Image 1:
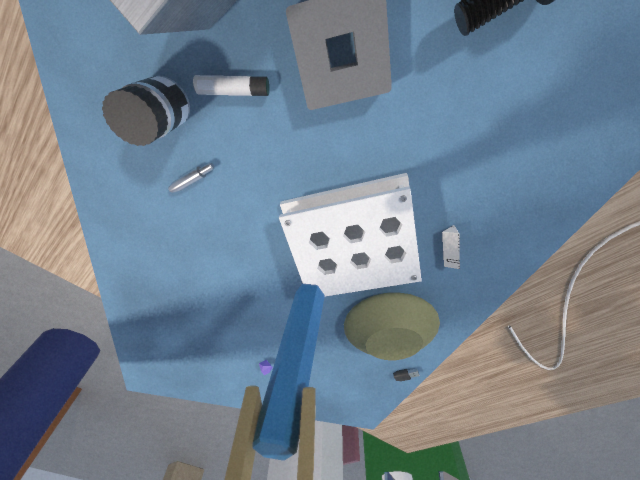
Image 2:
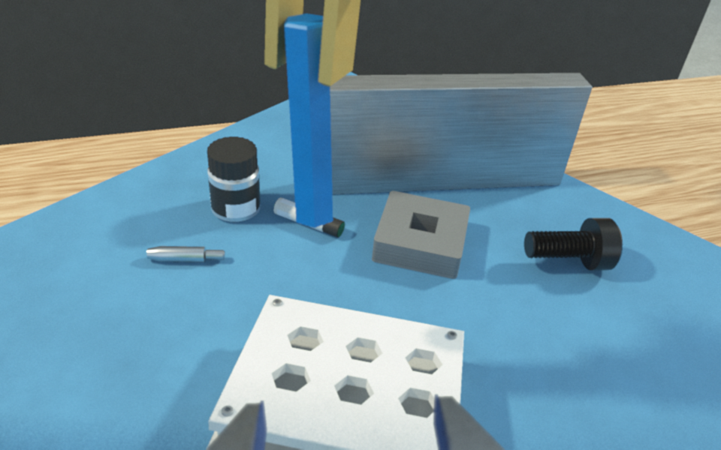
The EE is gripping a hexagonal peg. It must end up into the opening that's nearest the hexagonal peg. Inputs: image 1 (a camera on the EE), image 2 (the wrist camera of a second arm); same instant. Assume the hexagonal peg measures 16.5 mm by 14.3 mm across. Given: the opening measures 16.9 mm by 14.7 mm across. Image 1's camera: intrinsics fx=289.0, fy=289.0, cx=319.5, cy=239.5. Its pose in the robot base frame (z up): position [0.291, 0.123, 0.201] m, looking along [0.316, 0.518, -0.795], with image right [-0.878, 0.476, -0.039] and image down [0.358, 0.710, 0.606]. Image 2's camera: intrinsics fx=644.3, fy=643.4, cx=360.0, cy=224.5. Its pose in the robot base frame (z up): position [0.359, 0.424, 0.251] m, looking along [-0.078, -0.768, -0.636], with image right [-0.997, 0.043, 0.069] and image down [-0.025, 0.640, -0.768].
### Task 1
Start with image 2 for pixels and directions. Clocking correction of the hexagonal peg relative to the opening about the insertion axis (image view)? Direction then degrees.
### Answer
CCW 16 deg

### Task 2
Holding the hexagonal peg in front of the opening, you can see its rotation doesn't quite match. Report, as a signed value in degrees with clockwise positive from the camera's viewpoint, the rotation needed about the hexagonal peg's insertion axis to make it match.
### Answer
-16 degrees

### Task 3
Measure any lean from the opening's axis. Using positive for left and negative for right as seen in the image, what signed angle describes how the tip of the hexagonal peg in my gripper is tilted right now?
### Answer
-5°

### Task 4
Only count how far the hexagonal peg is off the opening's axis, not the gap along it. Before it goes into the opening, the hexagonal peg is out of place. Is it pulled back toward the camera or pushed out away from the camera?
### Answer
Pushed out

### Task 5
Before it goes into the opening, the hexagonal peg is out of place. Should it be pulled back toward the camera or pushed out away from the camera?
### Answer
Pulled back

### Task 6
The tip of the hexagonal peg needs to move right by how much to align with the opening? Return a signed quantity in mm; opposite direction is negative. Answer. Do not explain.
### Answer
-0.6

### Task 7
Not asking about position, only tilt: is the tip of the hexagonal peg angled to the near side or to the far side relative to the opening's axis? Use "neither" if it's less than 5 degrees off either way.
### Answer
neither

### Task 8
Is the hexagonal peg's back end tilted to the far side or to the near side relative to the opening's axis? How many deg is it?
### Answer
near side, 2 degrees

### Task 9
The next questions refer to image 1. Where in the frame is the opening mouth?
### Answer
(319, 240)

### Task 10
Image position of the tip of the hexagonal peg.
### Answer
(310, 292)

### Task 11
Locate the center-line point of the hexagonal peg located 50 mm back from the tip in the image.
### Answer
(290, 375)

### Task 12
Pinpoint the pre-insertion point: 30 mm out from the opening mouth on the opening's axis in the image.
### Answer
(316, 263)

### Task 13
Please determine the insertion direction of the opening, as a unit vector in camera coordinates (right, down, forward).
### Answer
[0.07, -0.50, 0.86]

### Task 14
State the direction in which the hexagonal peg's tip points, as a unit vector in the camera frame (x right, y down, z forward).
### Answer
[0.14, -0.55, 0.82]

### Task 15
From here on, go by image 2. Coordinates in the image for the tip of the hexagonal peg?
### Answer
(314, 217)

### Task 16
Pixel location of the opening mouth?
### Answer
(305, 338)

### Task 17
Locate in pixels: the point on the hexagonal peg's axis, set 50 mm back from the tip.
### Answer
(309, 98)

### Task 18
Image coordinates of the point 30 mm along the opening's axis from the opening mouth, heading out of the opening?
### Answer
(308, 284)

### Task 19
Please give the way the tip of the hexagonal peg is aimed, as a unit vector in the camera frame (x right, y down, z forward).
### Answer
[-0.01, 0.83, 0.56]

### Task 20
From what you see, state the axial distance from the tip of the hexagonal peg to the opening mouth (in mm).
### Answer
61.9 mm

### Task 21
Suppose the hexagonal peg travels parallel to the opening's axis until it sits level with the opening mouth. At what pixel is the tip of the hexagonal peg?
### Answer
(306, 335)

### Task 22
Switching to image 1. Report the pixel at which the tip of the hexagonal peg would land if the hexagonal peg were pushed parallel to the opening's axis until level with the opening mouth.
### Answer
(318, 238)
